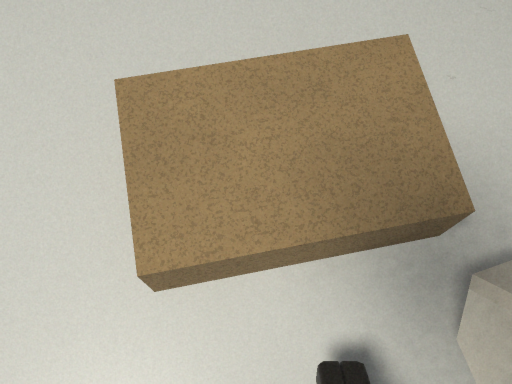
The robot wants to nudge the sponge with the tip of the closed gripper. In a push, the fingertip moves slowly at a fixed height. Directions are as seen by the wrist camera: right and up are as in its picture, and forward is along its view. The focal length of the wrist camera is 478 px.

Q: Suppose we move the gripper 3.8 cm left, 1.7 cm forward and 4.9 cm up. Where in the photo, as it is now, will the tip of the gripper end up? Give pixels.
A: [208, 187]

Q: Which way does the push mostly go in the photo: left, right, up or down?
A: up

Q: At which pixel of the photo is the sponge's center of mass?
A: [283, 160]

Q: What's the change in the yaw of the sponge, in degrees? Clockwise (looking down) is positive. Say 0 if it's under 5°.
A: 23
